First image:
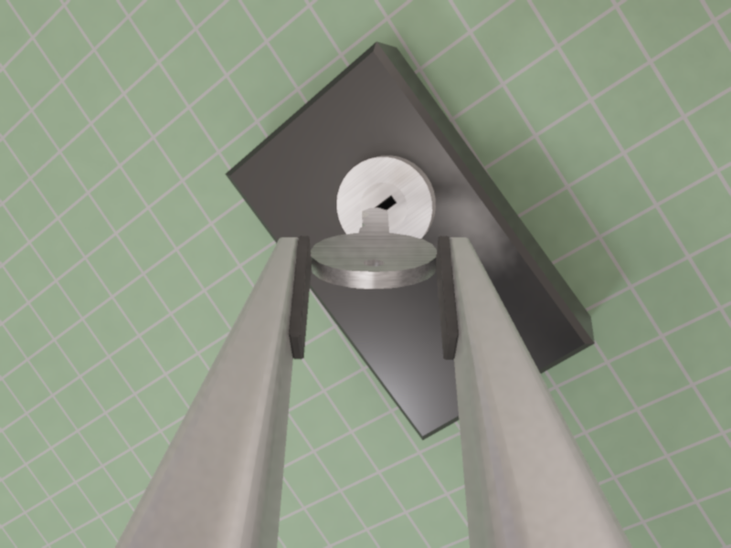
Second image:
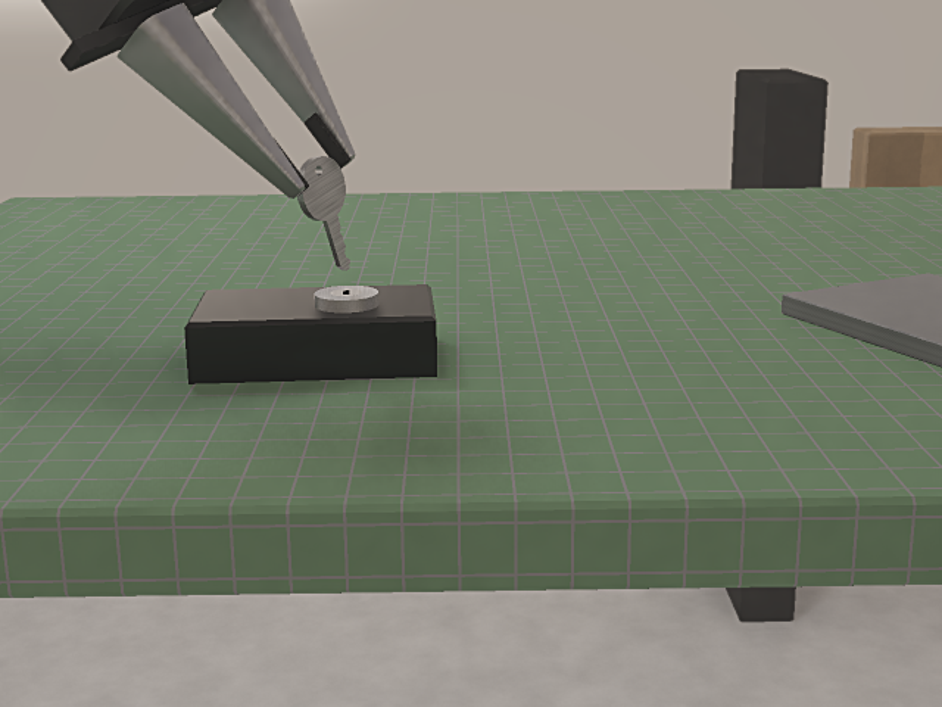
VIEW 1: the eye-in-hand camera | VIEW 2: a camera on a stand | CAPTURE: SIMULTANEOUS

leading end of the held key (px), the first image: (373, 212)
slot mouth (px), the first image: (383, 206)
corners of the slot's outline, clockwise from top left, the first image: (370, 210), (391, 194), (397, 202), (376, 218)
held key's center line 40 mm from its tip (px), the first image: (373, 265)
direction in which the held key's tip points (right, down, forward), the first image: [0.01, -0.35, 0.94]
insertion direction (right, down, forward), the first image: [0.27, -0.25, 0.93]
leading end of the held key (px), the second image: (345, 269)
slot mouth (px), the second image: (346, 292)
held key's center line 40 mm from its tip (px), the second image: (318, 178)
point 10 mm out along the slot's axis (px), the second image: (345, 268)
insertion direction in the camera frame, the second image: [0.01, 0.96, 0.28]
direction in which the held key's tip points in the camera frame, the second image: [0.23, 0.88, 0.42]
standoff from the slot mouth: 10 mm
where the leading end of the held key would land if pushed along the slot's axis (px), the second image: (346, 292)
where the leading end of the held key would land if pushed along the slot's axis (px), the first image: (383, 206)
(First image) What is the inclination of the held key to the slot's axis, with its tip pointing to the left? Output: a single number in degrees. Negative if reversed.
15
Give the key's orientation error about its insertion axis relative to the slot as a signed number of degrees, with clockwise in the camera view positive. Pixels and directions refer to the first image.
39°
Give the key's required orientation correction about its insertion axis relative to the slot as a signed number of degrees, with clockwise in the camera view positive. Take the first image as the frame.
-39°
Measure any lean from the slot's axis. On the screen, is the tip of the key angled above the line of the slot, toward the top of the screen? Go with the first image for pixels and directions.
Yes
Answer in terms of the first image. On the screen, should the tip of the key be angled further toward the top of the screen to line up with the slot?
No
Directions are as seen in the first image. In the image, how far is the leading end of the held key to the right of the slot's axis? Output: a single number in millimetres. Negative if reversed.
0
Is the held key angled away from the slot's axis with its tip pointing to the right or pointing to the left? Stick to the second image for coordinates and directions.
right
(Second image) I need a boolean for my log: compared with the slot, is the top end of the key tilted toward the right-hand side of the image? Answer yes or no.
no
